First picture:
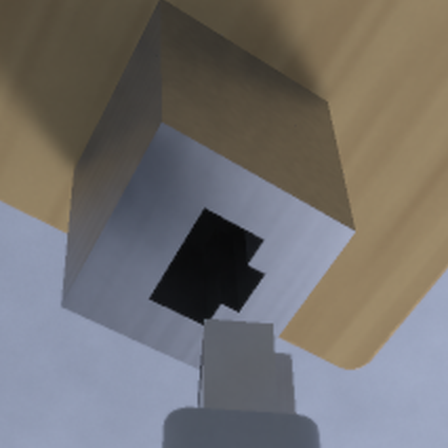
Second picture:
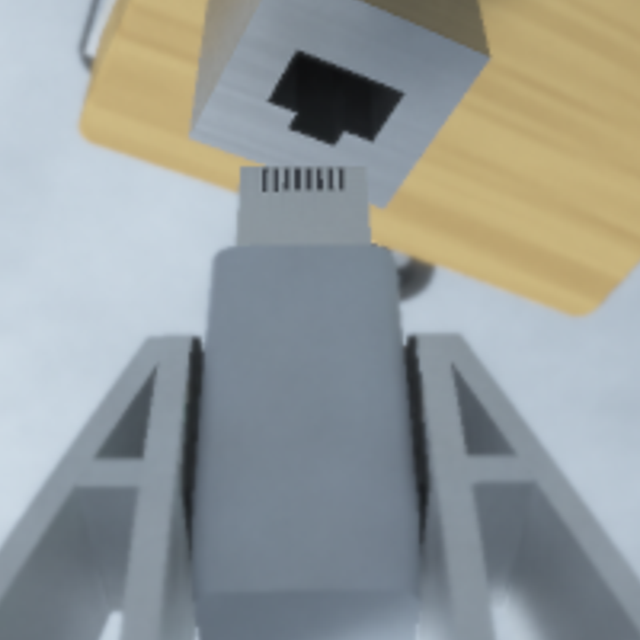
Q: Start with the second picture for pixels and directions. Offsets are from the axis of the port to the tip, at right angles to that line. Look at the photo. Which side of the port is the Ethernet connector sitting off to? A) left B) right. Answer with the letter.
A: A
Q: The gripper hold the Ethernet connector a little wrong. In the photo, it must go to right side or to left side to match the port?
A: Right side
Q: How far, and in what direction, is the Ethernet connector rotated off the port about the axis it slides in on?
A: 25.6 degrees counterclockwise
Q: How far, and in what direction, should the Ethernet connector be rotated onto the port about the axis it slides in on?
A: 25.6 degrees clockwise
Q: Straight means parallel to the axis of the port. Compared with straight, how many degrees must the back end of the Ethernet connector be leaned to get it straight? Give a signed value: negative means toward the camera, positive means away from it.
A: +1.9°
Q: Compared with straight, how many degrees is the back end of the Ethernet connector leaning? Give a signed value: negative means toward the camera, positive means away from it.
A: -1.9°
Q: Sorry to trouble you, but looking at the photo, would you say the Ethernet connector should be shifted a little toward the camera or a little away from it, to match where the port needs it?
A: toward
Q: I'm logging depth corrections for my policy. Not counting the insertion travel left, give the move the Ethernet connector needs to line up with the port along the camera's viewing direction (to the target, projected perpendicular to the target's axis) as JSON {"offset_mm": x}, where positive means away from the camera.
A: {"offset_mm": -2.6}
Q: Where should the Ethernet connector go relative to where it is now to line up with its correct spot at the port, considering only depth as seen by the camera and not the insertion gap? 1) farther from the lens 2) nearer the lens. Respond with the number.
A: 2
